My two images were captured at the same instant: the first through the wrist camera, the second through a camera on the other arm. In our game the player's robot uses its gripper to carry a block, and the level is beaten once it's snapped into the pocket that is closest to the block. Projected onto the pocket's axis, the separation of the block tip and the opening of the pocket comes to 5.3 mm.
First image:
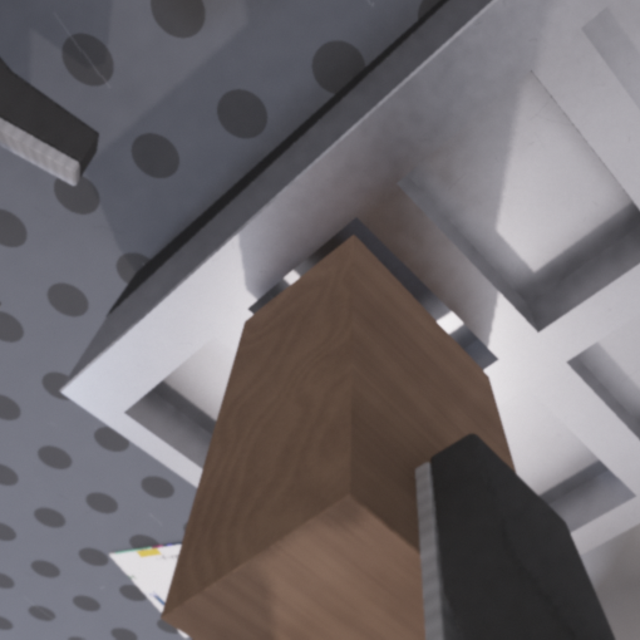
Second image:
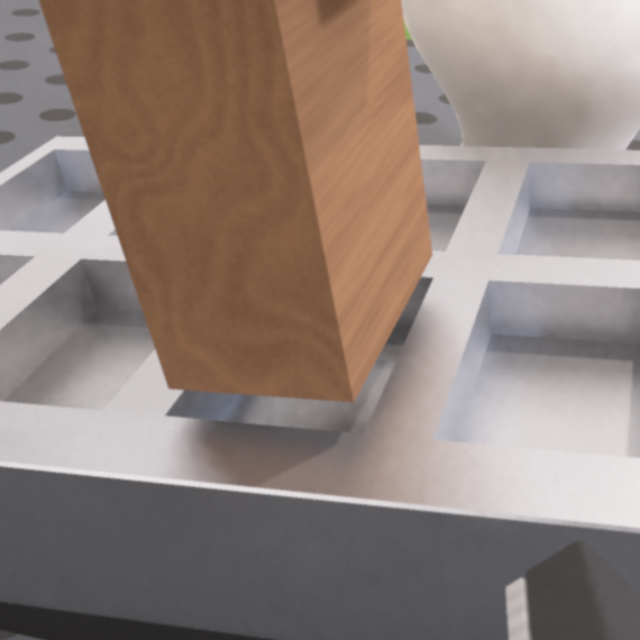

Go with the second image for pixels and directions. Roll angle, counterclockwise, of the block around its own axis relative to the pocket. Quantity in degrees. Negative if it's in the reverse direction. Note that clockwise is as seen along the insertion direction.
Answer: -2

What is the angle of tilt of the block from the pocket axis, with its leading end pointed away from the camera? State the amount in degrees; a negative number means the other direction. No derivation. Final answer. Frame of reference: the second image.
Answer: -1

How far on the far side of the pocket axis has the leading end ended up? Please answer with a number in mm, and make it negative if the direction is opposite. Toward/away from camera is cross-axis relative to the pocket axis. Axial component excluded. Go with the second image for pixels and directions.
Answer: -1.0

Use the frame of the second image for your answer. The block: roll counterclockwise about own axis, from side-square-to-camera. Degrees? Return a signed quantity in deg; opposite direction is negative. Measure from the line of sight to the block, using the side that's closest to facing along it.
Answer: -27
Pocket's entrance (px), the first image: (376, 334)
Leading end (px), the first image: (370, 349)
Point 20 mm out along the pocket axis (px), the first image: (375, 389)
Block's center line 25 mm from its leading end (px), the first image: (372, 421)
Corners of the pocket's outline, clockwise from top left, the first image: (246, 308), (356, 216), (499, 359), (392, 432)
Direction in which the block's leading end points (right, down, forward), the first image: [-0.03, -0.46, 0.89]
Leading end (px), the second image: (313, 316)
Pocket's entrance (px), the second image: (313, 339)
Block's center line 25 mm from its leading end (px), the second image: (285, 184)
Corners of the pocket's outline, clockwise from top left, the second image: (275, 269), (433, 277), (363, 433), (164, 415)
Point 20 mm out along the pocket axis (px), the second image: (296, 240)
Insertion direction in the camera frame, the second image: [0.05, 0.84, 0.55]
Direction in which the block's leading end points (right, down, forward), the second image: [0.09, 0.84, 0.54]
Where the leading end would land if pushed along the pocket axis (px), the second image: (317, 341)
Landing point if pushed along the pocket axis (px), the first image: (370, 335)

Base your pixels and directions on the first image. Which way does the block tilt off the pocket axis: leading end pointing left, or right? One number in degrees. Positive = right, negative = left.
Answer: -1

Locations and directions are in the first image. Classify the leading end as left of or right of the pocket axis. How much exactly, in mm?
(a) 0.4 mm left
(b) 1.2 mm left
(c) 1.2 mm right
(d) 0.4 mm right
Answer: b
